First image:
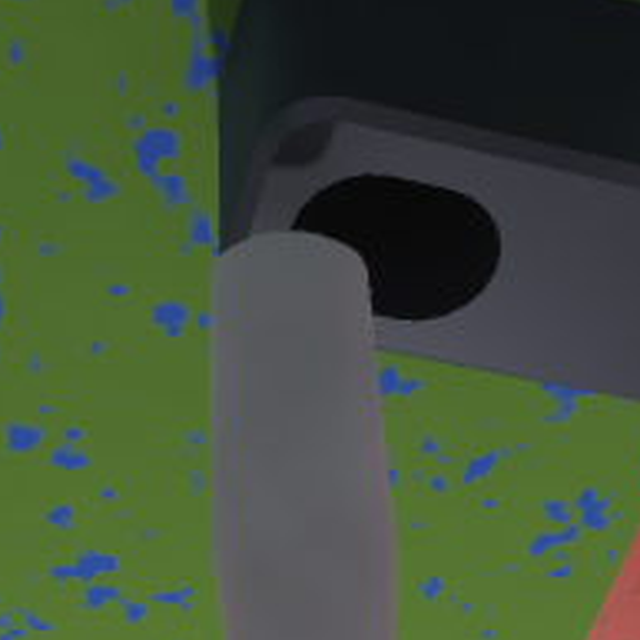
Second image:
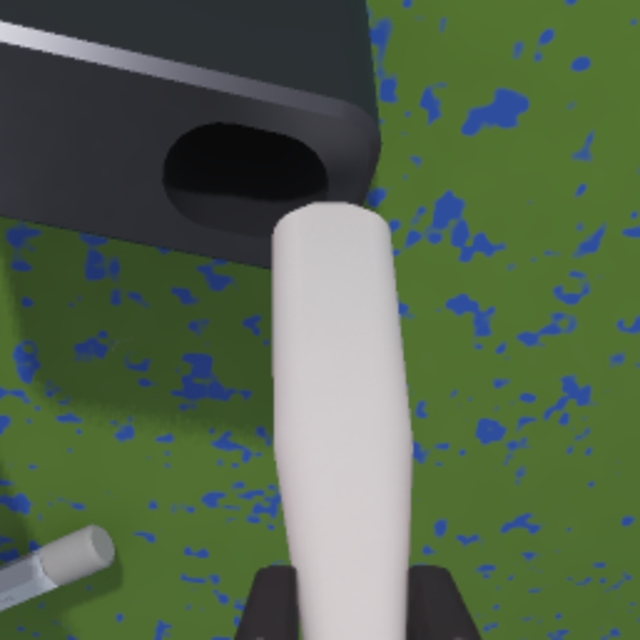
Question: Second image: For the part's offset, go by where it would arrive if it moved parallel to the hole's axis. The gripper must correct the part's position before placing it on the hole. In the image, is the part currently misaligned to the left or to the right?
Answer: To the right

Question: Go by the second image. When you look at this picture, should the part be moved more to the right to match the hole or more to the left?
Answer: left

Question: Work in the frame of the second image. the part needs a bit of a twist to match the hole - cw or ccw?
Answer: cw

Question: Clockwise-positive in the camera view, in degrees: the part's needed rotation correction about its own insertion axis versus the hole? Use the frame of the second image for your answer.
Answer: 13°

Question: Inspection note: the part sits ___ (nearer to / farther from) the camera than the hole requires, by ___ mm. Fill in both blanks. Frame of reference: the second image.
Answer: Farther from, 3.1 mm

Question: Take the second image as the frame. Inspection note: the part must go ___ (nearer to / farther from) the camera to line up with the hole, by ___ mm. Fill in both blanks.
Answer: Nearer to, 3.1 mm
